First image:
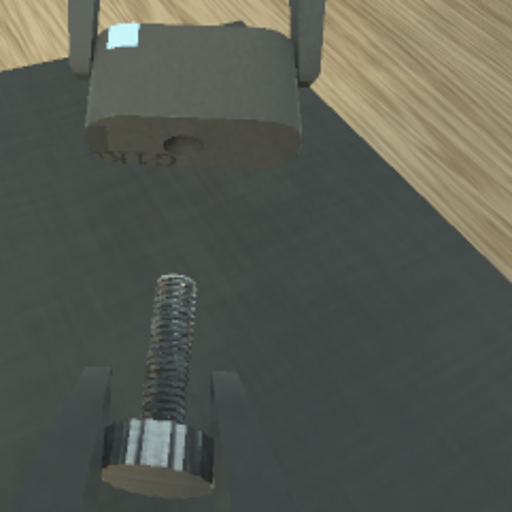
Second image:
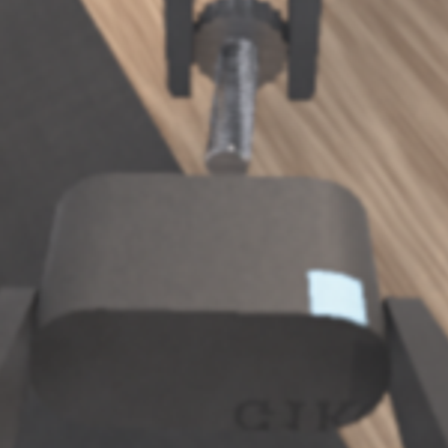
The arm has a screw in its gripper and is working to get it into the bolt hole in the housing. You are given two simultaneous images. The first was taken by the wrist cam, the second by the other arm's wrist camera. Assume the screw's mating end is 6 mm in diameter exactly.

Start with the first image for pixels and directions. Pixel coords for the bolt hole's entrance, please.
(183, 146)
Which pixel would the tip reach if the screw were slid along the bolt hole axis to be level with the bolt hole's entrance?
(179, 167)
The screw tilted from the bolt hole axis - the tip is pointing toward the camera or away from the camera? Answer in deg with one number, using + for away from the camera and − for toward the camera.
+6
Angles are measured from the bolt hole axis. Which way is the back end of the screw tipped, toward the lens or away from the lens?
Toward the lens
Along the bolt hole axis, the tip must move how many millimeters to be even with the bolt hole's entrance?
18.5 mm
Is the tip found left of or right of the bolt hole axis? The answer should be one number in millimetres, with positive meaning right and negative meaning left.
-0.5
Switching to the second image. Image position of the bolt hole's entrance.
(224, 236)
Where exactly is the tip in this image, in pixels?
(227, 165)
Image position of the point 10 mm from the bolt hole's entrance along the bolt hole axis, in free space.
(224, 169)
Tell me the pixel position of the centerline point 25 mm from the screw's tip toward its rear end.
(241, 32)
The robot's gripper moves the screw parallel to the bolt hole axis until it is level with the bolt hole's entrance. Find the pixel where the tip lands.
(226, 286)
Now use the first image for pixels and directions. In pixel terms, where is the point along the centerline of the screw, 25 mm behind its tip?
(155, 480)
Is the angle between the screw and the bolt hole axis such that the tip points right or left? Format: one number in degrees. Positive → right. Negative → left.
+5
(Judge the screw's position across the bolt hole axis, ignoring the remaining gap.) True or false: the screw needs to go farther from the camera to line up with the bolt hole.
False
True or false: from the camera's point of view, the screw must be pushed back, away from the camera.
False
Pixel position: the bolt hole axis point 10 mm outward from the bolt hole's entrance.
(182, 207)
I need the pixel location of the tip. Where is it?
(176, 283)
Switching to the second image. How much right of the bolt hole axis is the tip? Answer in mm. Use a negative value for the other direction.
+0.3
